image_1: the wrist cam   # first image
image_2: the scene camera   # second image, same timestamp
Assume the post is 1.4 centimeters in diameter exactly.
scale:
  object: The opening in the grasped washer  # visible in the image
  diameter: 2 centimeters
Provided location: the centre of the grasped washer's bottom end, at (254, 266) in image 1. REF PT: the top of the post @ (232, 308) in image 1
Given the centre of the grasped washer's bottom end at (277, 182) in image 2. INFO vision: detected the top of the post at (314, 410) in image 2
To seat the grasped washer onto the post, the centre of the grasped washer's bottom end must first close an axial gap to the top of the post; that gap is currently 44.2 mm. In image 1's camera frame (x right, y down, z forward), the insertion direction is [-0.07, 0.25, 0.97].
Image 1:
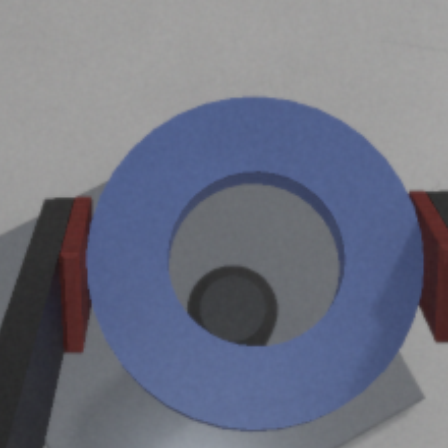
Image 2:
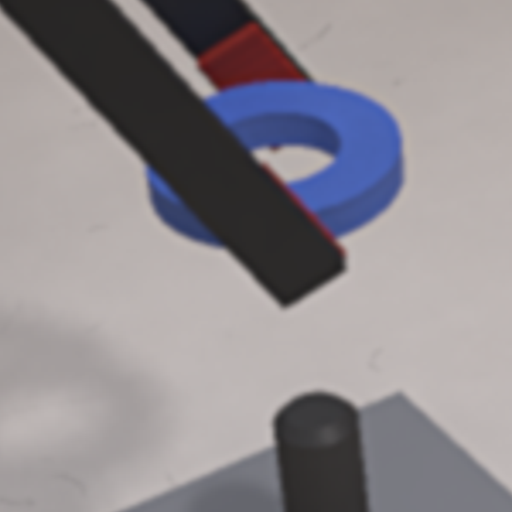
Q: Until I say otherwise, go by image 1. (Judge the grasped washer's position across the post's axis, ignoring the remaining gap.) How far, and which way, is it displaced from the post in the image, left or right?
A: 1.3 mm right
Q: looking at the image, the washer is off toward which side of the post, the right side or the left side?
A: the right side
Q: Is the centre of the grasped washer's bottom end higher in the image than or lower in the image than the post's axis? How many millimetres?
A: lower, 1.4 mm
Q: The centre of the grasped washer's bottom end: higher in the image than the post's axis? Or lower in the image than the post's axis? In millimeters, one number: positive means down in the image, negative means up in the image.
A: 1.4
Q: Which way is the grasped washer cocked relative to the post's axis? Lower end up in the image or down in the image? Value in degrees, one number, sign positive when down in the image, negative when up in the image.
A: 0
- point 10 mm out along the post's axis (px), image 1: (234, 298)
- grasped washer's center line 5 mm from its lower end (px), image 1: (256, 259)
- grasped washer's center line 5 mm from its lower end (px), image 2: (274, 153)
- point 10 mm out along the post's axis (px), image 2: (308, 359)
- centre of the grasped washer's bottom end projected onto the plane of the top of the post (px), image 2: (306, 415)
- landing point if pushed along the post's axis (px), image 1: (241, 317)
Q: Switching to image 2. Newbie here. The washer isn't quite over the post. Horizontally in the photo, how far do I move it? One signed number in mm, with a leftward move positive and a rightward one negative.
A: -1.4 mm
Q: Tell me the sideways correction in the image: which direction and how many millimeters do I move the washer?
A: Right, 1.4 mm
